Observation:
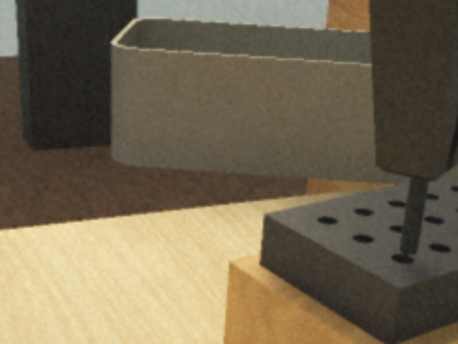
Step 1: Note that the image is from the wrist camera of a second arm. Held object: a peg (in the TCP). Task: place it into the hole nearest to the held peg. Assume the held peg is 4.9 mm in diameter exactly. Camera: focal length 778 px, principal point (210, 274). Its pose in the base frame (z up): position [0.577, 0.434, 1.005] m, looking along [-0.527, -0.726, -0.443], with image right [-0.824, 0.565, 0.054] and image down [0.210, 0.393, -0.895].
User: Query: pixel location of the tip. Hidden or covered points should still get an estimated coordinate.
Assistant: (408, 250)

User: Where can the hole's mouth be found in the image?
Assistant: (402, 258)

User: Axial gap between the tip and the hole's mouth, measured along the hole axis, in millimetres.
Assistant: 2.7 mm

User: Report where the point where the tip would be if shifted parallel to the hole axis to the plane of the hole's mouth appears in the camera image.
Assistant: (406, 259)

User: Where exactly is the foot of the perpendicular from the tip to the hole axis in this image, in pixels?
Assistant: (404, 249)

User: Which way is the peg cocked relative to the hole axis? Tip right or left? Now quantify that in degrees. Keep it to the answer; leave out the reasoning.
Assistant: Right, 1°

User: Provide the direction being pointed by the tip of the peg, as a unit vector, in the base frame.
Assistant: [-0.08, -0.04, -1.00]

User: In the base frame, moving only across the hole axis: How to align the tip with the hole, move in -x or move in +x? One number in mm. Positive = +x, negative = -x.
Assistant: +0.6

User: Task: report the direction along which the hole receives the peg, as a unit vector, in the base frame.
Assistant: [0.00, 0.00, -1.00]

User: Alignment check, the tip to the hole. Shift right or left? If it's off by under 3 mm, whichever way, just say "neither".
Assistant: neither

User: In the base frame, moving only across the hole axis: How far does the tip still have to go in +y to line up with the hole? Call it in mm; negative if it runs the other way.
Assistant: -1.0
